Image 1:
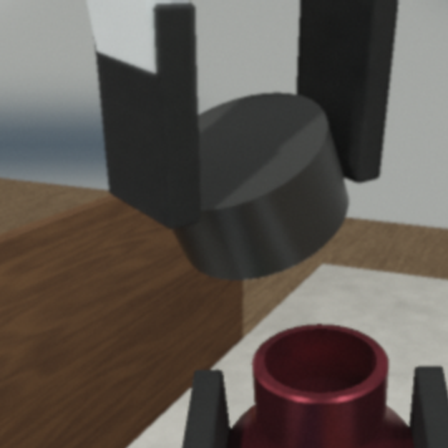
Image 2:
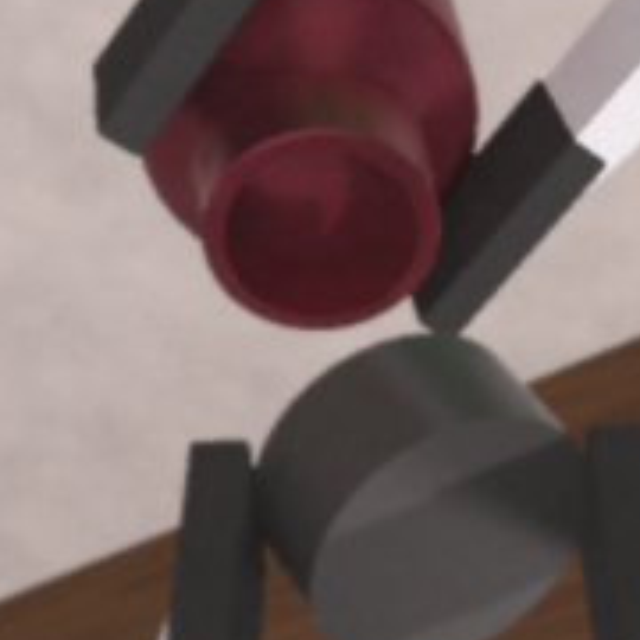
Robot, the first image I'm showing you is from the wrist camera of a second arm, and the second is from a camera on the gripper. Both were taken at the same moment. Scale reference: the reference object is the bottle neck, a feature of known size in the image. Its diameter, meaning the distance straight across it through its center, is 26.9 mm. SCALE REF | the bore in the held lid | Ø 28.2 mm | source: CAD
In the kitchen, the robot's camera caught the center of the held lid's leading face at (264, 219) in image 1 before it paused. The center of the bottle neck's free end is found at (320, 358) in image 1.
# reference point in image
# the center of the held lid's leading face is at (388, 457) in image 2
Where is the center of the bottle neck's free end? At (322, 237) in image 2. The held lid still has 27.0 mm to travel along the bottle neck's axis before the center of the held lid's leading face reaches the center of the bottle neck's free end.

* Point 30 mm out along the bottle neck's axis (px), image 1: (320, 214)
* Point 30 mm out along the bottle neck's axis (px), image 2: (341, 406)
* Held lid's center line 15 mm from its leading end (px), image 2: (455, 546)
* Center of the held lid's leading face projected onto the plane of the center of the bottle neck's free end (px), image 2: (366, 305)
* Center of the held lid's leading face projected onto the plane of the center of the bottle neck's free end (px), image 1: (270, 346)

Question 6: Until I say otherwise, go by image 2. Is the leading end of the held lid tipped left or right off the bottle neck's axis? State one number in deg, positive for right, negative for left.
-20

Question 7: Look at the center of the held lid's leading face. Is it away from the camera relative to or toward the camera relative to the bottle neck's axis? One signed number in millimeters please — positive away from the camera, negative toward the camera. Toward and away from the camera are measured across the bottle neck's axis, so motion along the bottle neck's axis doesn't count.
10.1

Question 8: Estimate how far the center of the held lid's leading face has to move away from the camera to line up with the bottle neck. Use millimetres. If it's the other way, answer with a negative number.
-10.1
